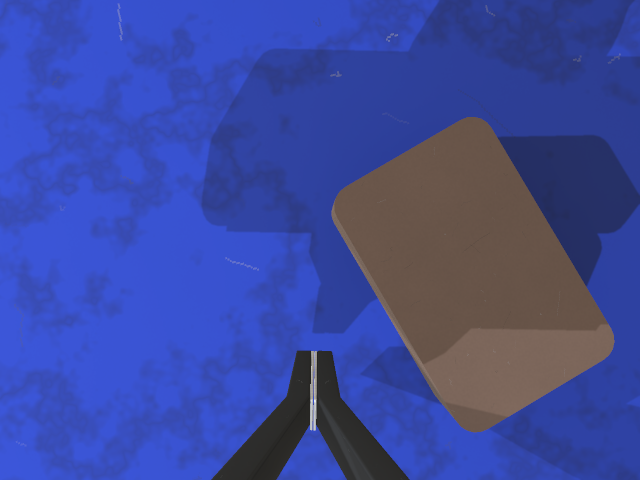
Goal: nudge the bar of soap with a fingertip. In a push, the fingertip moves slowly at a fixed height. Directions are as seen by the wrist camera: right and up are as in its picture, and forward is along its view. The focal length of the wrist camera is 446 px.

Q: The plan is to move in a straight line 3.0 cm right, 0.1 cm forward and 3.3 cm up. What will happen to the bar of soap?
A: It slides, and turns clockwise by about 15° (seen from above).
